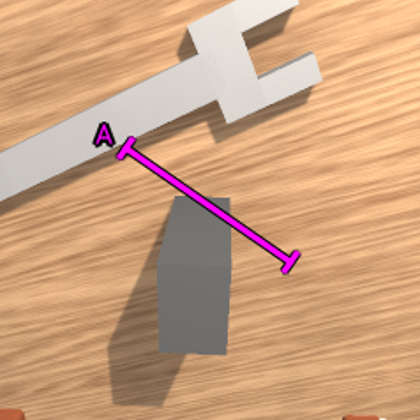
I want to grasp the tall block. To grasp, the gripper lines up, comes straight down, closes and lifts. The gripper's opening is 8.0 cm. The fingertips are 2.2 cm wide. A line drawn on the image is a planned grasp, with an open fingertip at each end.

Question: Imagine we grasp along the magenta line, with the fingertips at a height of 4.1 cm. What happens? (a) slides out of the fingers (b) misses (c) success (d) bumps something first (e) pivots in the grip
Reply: a
